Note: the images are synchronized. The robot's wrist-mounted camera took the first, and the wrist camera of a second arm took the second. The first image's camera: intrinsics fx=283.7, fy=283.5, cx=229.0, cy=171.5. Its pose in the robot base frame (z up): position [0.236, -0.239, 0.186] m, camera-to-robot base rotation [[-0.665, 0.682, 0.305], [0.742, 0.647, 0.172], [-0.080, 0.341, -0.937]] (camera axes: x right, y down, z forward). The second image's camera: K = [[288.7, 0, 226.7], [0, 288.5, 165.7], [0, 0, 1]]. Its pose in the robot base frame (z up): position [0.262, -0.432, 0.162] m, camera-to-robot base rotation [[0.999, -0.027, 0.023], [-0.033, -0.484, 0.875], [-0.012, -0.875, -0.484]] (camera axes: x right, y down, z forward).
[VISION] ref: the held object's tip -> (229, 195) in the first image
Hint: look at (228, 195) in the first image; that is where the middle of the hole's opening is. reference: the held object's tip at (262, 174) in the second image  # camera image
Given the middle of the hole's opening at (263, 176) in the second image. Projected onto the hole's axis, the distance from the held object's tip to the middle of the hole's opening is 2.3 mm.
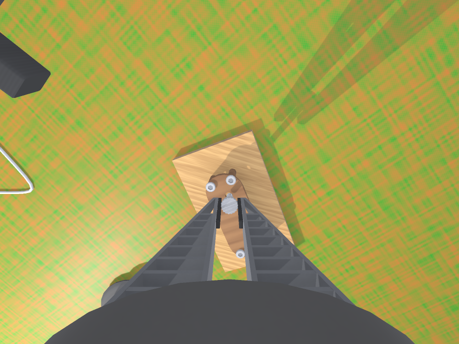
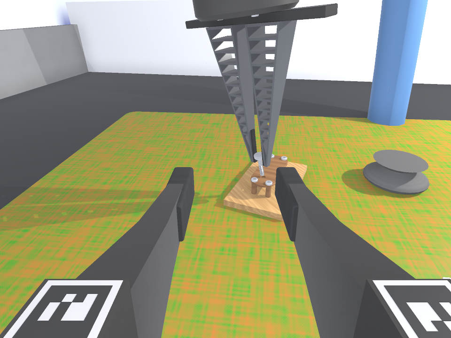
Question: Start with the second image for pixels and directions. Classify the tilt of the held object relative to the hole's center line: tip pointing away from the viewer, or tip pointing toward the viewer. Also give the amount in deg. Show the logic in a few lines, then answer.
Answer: Tip at (262, 174)
20 mm back along its center line: (259, 157)
If it were straight, that would be at (263, 155)
The difference has a component of 1.0 px toward the viewer
At about 0.5 px/mm, that's 1.0 / 0.5 = 2.0 mm
Its rear end leans asin(2.0 / 20) = 6° that way, so its tip points away from the viewer
So: Away, 6 degrees

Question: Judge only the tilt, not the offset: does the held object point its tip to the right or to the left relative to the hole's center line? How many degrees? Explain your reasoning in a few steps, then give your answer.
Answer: Tip at (262, 174)
20 mm back along its center line: (259, 157)
If it were straight, that would be at (263, 155)
The difference has a component of 3.9 px to the left
At about 1.11 px/mm, that's 3.9 / 1.11 = 3.5 mm
Its rear end leans asin(3.5 / 20) = 10° that way, so its tip points to the right
So: Right, 10 degrees

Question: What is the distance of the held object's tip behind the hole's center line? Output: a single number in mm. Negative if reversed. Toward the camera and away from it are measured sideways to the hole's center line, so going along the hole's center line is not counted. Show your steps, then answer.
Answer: The second image: tip at (262, 174), hole at (263, 176)
The first image: tip at (229, 195), hole at (228, 195)
Let g be the gap along the axis, d the offset away from the second image's camera, and s the offset to the right in the second image
s ≈ -1.1 mm
In the second image it looks 2.0 mm out along the axis: 0.86 g + 0.51 d = 2.0
In the first image it looks 0.8 mm across the axis (right is positive): 0.75 d - 0.66 s = 0.8
Solving: g = 2.3 mm, d = 0.1 mm
So: 0.1
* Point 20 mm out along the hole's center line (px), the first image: (225, 209)
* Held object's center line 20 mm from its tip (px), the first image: (229, 204)
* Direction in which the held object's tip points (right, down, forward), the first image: [0.00, -0.16, 0.99]
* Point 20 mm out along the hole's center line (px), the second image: (264, 158)
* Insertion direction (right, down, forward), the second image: [0.01, 0.87, 0.48]
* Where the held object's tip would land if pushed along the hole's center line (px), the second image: (262, 176)
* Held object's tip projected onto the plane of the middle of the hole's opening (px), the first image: (229, 194)
